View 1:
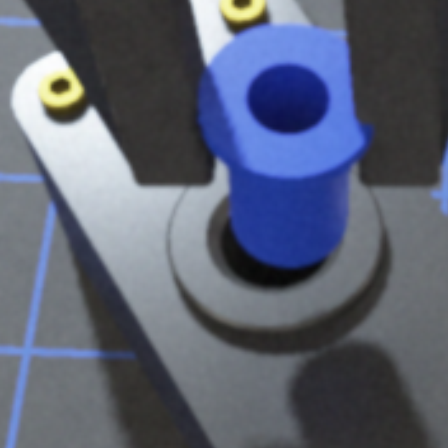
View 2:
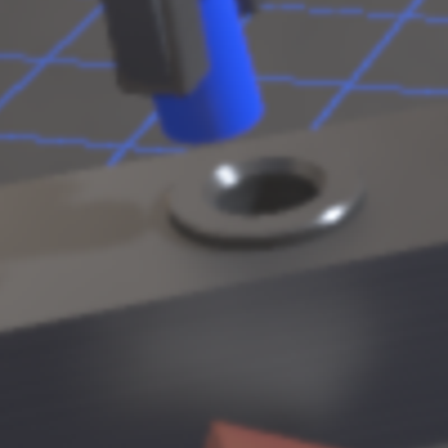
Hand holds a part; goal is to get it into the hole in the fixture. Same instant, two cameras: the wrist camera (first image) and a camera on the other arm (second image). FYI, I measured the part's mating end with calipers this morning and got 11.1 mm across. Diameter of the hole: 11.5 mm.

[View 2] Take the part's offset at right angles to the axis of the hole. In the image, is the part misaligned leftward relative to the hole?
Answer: Yes
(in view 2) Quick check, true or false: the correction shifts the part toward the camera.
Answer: False
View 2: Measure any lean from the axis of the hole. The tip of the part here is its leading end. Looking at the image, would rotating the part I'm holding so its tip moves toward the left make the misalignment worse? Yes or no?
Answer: No
